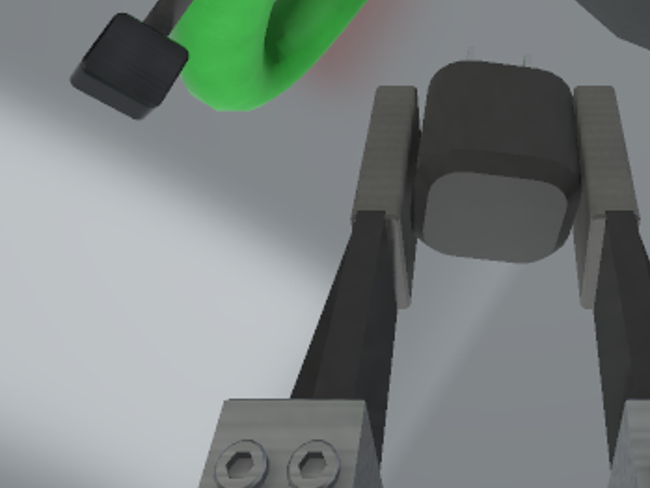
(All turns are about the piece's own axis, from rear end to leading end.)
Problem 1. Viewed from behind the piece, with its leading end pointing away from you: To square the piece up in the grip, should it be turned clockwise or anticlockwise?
Anticlockwise
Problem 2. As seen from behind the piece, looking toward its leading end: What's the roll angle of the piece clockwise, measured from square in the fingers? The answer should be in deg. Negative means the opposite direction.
8.7
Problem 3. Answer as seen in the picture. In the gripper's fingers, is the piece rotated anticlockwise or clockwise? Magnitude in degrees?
8.7 deg clockwise
